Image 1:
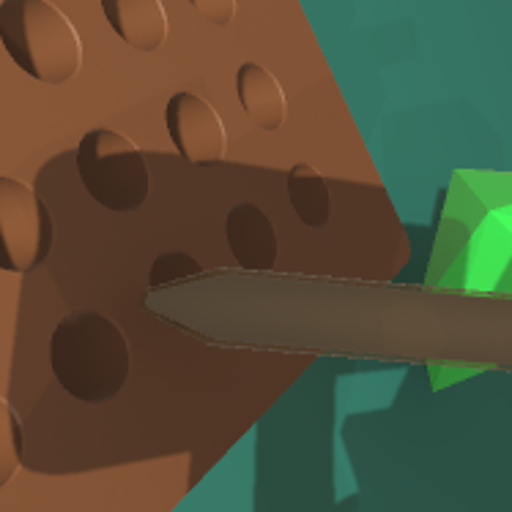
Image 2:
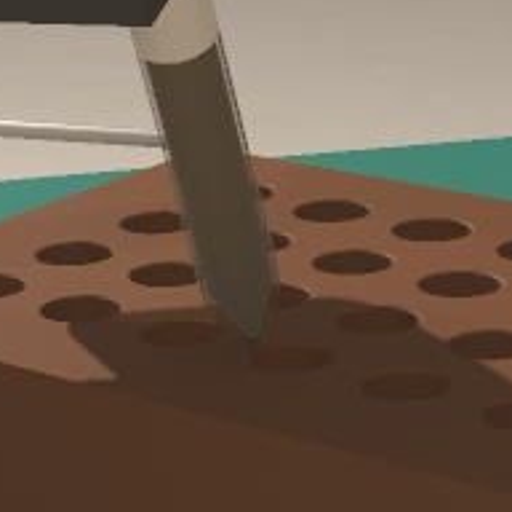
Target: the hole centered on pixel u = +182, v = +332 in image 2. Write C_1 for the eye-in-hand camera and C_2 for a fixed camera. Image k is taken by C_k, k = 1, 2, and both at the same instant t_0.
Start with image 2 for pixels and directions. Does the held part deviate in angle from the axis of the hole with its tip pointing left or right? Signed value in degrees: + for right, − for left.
9
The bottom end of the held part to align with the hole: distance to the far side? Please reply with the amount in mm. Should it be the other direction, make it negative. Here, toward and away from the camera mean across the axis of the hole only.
5
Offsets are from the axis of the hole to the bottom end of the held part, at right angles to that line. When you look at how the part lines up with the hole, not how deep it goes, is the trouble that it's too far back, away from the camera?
No
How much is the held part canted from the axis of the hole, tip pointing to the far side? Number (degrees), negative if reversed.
26
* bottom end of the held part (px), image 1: (142, 299)
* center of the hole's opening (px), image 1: (93, 355)
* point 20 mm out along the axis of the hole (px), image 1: (239, 318)
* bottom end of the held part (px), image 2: (253, 336)
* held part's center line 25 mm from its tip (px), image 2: (214, 185)
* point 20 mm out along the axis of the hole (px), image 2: (173, 175)
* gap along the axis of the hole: 1 mm
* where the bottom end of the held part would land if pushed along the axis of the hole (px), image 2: (253, 341)
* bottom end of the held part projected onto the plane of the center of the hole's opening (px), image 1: (138, 300)
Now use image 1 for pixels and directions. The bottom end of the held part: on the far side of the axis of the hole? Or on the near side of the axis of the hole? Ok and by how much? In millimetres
9 mm to the far side
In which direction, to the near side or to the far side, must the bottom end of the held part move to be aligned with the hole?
near side
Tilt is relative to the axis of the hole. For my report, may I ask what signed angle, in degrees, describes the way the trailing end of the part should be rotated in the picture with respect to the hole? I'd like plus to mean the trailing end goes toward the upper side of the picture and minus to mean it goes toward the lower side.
+21°
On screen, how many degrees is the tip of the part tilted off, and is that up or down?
21°, up
